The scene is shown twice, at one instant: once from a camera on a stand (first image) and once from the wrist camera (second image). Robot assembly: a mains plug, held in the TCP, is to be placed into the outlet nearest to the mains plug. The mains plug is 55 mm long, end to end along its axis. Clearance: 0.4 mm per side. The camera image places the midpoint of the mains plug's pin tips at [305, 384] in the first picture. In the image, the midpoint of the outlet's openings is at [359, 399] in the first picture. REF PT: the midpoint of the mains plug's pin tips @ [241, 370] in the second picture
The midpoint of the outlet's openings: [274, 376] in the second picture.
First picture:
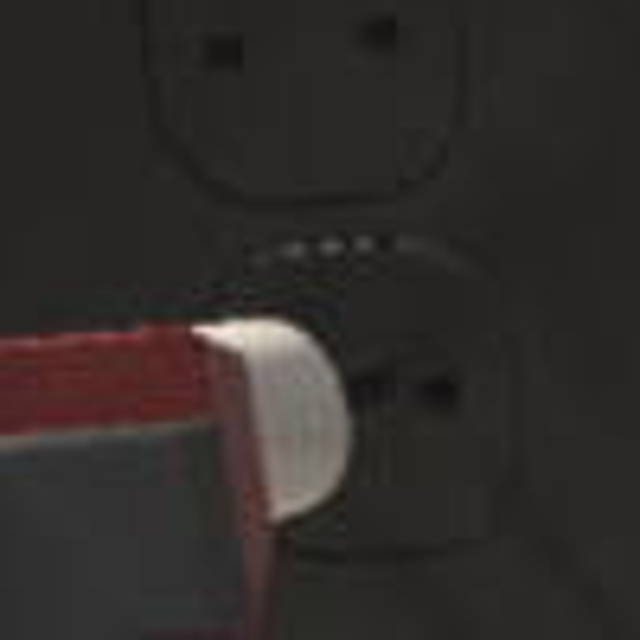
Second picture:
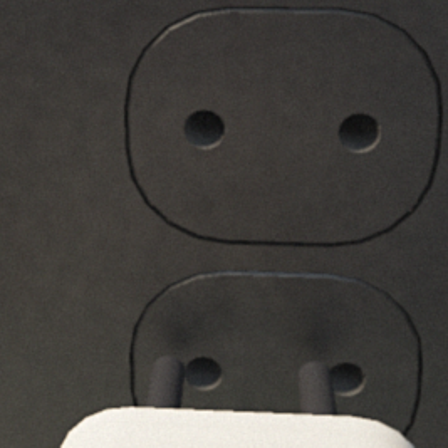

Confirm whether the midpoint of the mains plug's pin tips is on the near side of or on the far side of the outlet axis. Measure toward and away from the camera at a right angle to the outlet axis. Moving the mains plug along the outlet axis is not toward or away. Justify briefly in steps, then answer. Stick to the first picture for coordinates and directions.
The first picture: tip at [305, 384], outlet at [359, 399]
The second picture: tip at [241, 370], outlet at [274, 376]
Let g be the gap along the axis, d the offset away from the first picture's camera, and s the offset downward in the first picture
s ≈ -3.0 mm
In the first picture it looks 4.5 mm out along the axis: 0.62 g + 0.78 d = 4.5
In the second picture it looks -4.2 mm across the axis (right is positive): -0.99 d + 0.12 s = -4.2
Solving: g = 2.4 mm, d = 3.9 mm
So: Far side
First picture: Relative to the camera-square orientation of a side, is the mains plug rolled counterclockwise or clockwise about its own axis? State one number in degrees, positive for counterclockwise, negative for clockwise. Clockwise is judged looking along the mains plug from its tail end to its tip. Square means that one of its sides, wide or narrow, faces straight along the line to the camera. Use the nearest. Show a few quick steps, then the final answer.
Across its tip, its midline runs from [302, 363] to [309, 405]
Square to the camera, that would run from [299, 363] to [312, 404]
So it's rolled about 10° clockwise
So: -10
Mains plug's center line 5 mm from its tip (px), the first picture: [274, 393]
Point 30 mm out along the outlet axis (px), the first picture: [169, 460]
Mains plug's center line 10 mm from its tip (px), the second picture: [240, 422]
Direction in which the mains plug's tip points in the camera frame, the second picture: [0.06, -0.26, 0.96]
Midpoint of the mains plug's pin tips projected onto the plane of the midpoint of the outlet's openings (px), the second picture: [241, 360]
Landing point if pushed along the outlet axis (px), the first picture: [319, 379]
